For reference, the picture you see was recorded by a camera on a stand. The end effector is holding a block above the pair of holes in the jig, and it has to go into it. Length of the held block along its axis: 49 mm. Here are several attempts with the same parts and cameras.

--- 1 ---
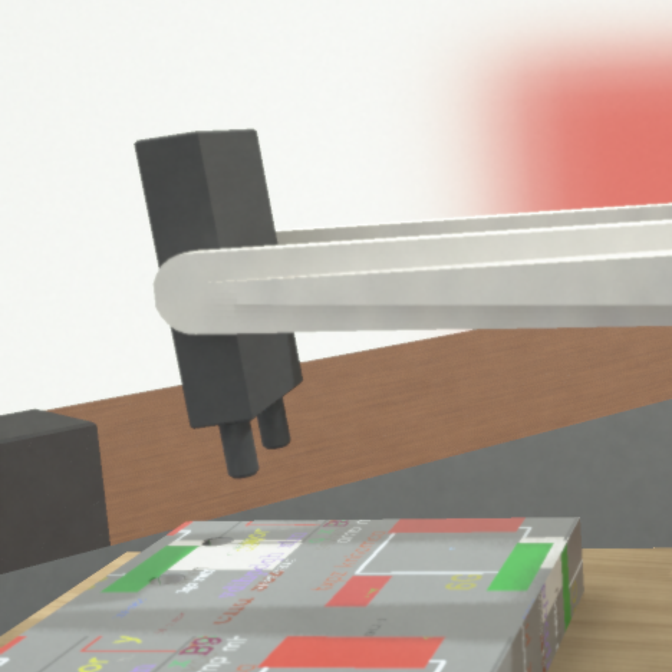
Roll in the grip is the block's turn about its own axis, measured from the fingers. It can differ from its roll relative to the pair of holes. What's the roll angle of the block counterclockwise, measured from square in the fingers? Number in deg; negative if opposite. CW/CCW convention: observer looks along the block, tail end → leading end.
3
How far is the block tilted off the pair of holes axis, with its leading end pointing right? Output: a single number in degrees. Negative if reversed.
5
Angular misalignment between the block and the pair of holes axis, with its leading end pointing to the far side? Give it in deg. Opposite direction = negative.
-2
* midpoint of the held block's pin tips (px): [261, 460]

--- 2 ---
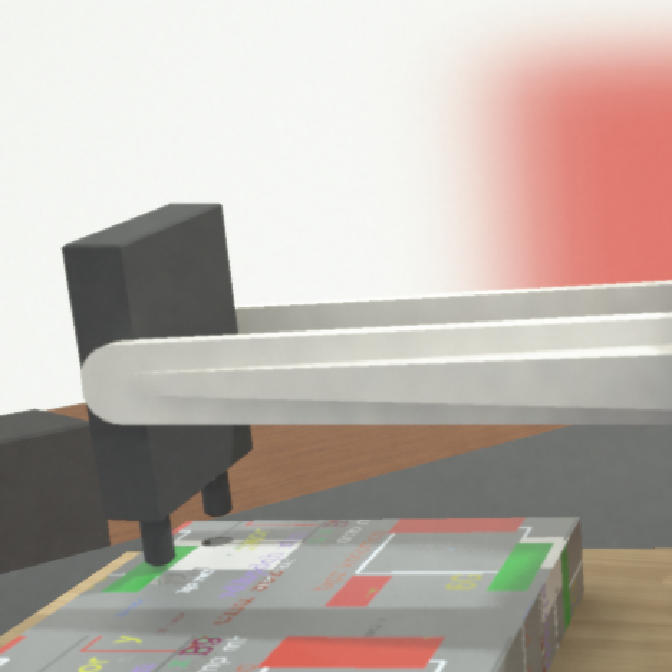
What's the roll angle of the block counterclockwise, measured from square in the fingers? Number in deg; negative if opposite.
-5
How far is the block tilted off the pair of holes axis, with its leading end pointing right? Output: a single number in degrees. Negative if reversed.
2
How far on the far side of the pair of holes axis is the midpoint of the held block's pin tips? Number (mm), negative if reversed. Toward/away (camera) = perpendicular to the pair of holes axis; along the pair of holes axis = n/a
5.5
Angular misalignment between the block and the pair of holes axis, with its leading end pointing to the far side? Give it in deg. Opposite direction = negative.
7
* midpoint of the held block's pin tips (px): [190, 536]

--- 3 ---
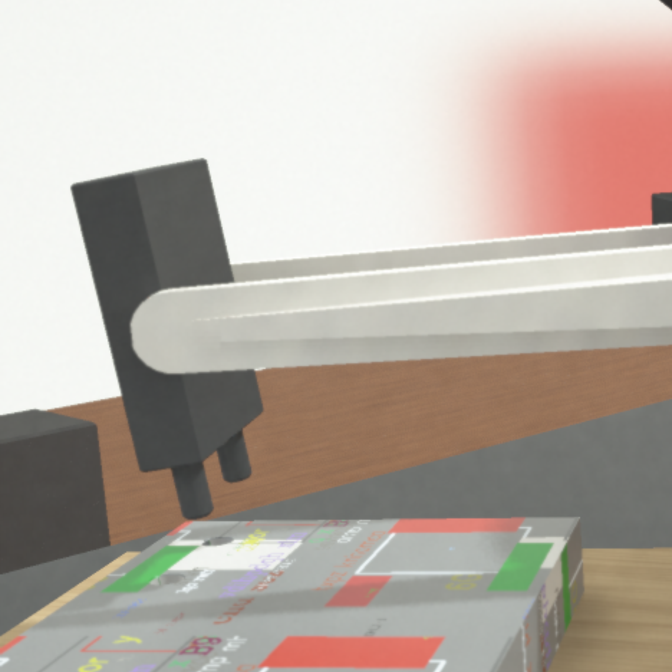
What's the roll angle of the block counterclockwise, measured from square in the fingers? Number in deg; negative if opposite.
-13
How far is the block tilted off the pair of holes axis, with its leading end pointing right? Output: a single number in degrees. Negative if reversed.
7
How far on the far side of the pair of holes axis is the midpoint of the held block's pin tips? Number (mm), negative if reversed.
-2.3
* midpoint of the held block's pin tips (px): [219, 497]

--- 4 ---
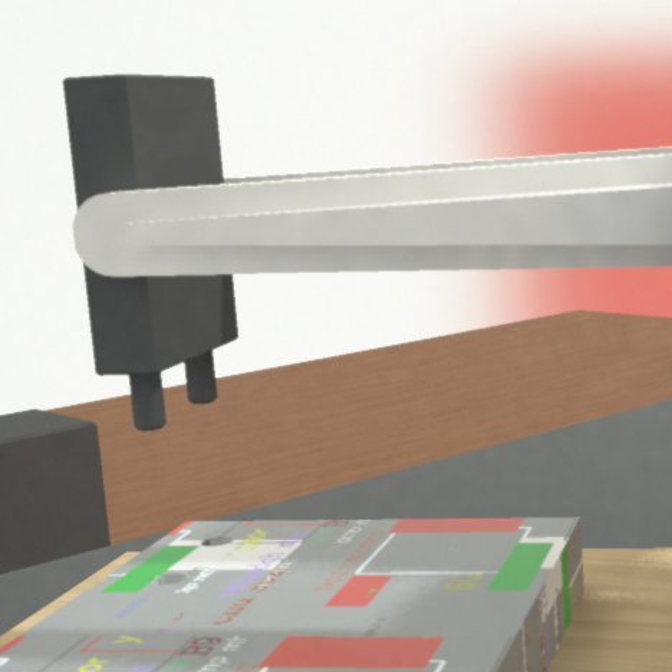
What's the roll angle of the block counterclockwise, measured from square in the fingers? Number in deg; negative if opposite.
0
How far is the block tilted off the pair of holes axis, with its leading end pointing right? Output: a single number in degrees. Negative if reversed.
0
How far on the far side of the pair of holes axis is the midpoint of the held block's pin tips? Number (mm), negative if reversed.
0.0
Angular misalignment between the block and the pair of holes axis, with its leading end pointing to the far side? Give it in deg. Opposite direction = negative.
0
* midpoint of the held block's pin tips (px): [178, 414]

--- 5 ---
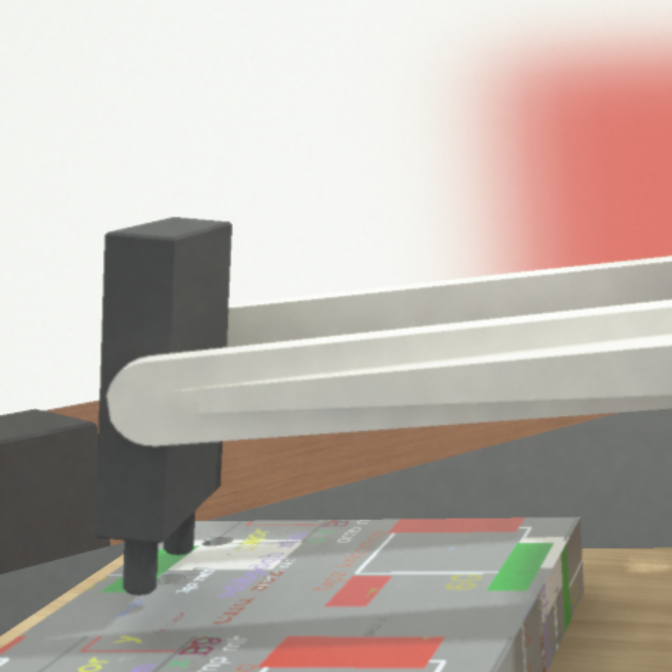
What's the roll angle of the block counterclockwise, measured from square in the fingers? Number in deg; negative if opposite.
-5
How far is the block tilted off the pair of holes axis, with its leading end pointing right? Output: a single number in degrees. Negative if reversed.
-8
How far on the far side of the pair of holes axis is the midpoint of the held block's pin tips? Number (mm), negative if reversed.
-11.2
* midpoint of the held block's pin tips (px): [159, 570]

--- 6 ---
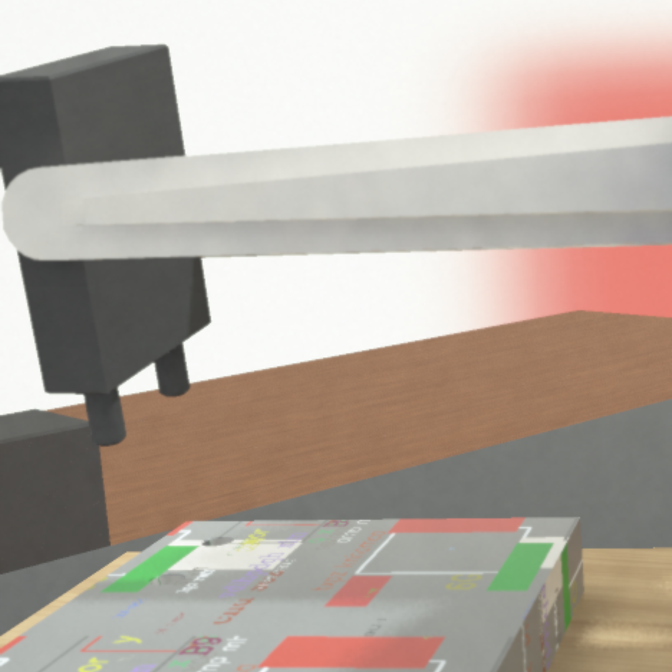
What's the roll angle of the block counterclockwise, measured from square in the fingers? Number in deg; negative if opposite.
-4
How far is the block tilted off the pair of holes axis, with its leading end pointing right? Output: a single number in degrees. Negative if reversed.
3
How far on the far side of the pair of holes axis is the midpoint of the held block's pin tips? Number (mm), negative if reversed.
-11.8
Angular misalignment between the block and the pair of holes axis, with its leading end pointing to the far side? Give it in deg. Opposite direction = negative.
9
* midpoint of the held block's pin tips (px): [144, 416]

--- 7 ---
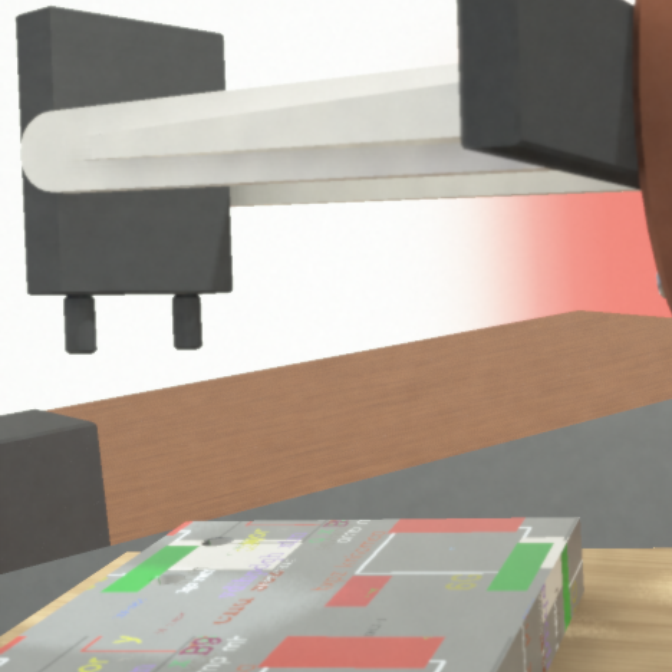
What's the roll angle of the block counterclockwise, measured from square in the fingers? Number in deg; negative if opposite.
-19
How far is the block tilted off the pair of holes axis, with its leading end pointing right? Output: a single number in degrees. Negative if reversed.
-4
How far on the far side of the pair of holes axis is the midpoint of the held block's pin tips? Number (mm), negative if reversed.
7.2
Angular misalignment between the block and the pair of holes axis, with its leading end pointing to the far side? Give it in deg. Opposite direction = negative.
-7
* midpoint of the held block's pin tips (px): [136, 352]

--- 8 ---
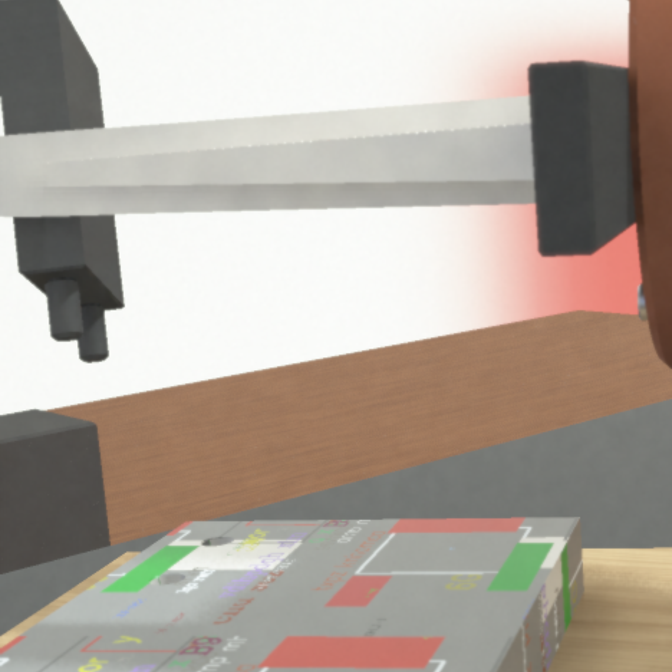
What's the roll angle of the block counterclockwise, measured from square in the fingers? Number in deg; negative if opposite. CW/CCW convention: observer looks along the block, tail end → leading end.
19
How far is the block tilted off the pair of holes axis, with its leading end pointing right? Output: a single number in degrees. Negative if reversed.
0
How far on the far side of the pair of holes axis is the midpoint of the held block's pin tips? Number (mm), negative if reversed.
4.9
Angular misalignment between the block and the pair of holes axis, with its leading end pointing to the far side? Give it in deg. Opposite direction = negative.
-19
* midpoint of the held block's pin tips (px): [81, 350]
